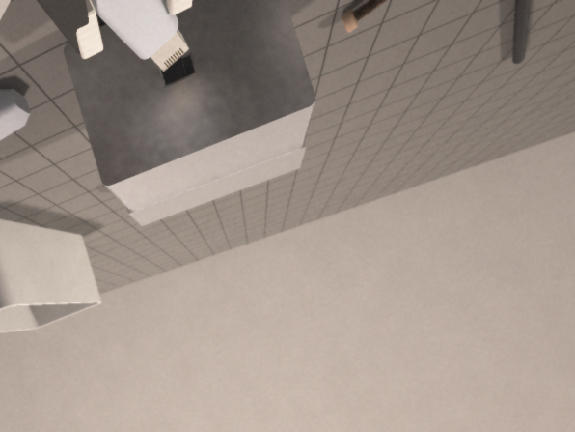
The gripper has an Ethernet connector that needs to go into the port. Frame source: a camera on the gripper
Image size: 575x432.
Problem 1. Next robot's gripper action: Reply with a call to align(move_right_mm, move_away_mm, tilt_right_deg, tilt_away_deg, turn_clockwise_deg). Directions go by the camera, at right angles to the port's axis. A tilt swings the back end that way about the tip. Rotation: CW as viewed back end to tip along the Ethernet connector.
align(0.0, -1.5, 15, -1, 9)
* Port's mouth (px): (177, 70)
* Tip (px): (172, 53)
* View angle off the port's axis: 32°
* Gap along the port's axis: 8.3 mm
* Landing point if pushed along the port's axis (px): (176, 66)
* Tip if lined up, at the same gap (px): (174, 57)
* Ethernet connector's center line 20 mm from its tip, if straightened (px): (161, 14)
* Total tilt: 15°
